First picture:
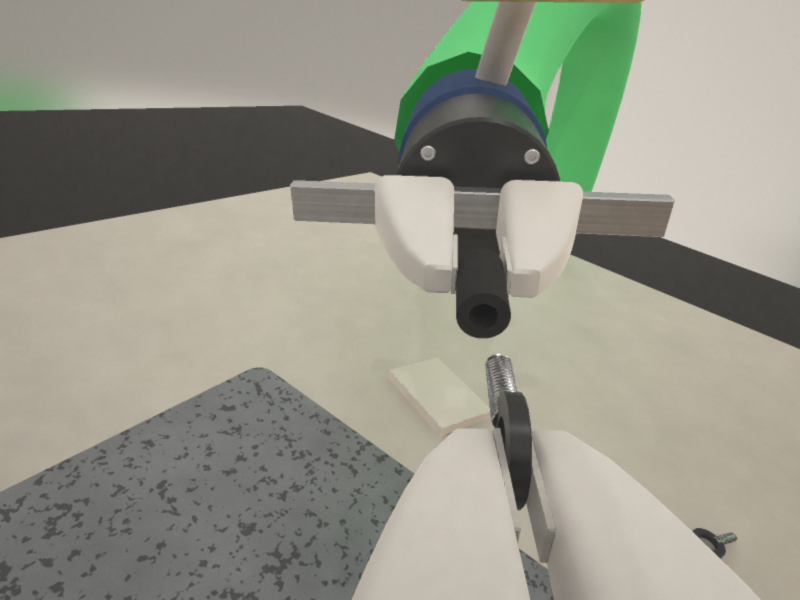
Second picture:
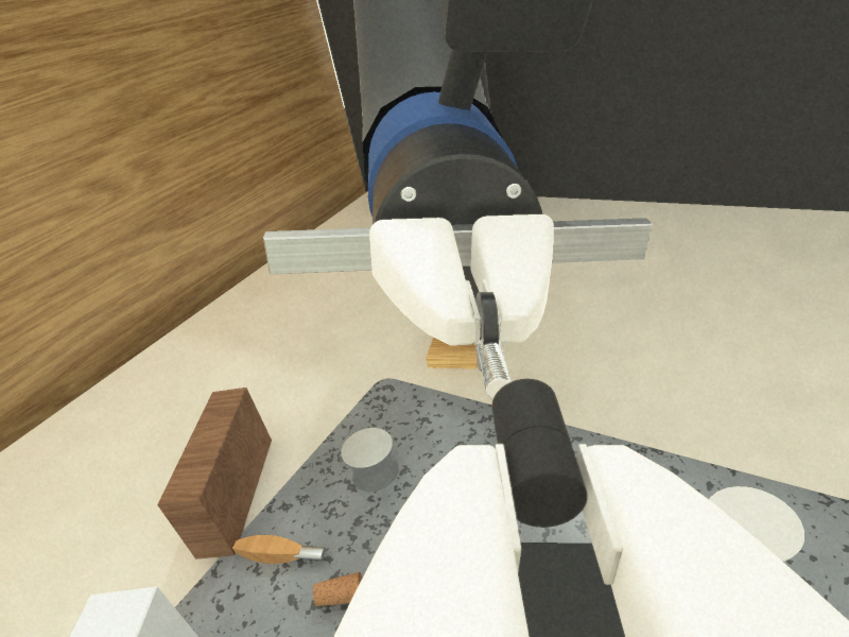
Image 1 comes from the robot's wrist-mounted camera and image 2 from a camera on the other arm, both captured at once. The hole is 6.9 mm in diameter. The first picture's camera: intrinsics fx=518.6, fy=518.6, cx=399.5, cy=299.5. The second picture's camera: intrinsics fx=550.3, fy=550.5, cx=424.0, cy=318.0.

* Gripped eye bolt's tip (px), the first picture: [498, 363]
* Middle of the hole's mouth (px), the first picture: [483, 316]
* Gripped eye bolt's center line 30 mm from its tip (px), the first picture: [514, 474]
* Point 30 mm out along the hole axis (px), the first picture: [490, 405]
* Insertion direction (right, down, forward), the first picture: [0.09, -0.52, 0.85]
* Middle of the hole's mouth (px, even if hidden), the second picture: [524, 404]
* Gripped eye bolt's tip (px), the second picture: [499, 389]
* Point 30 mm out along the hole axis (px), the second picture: [505, 324]
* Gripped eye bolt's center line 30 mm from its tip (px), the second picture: [483, 320]
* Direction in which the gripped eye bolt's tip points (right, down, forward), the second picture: [0.03, 0.50, -0.86]
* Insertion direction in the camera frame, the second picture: [0.00, 0.51, -0.86]
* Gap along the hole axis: 11 mm
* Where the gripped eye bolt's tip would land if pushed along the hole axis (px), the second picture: [505, 423]
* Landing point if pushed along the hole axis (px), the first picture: [495, 334]
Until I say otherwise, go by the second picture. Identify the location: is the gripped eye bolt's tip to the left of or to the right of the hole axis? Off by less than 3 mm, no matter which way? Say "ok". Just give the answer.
Left
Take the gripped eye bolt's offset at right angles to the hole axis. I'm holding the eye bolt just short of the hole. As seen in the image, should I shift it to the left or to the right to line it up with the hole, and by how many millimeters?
To the right, 4 mm
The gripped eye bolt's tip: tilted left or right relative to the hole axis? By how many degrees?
Right, 2°
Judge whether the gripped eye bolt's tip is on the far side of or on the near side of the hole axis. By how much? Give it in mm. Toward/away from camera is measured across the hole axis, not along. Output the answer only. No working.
Far side, 4 mm
